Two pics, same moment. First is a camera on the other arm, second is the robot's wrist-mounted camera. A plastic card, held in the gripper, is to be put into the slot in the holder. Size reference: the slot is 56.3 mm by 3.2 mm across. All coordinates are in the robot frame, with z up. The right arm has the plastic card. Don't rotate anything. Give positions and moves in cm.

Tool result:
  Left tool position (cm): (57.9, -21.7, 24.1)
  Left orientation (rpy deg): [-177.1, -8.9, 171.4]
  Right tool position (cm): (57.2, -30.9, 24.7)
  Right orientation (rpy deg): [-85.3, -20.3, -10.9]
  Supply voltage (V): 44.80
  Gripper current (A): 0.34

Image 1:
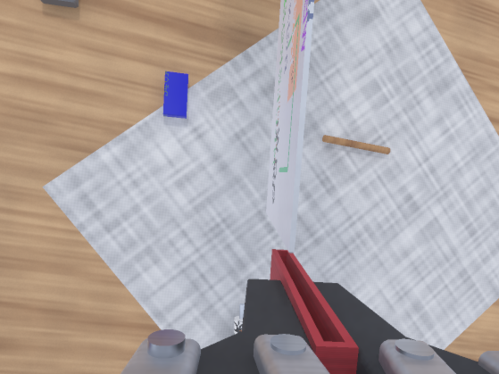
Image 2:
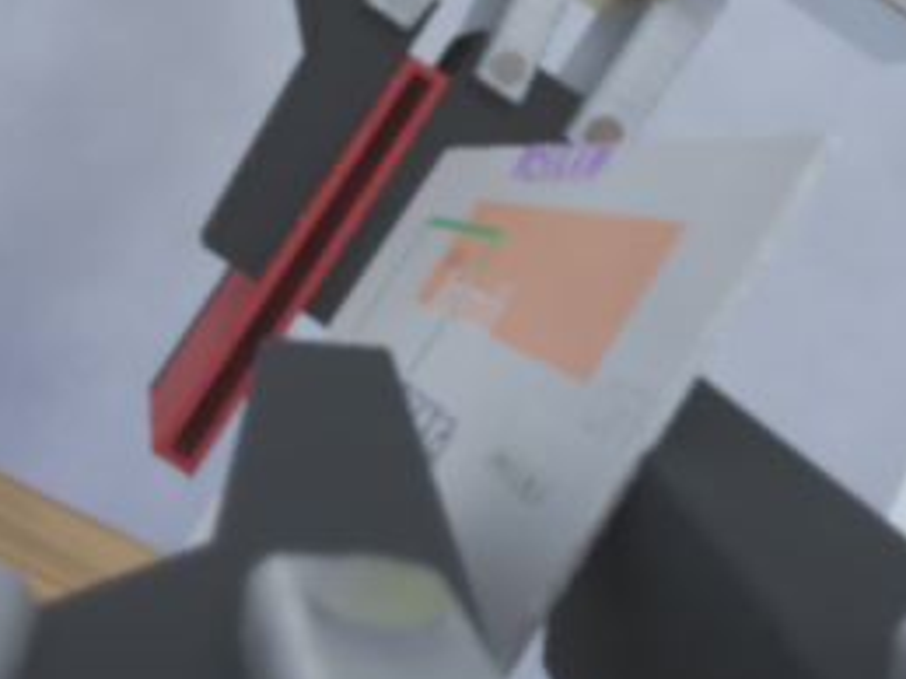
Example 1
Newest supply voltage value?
44.80 V
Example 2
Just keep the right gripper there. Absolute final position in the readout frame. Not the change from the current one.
(57.2, -30.9, 24.7)
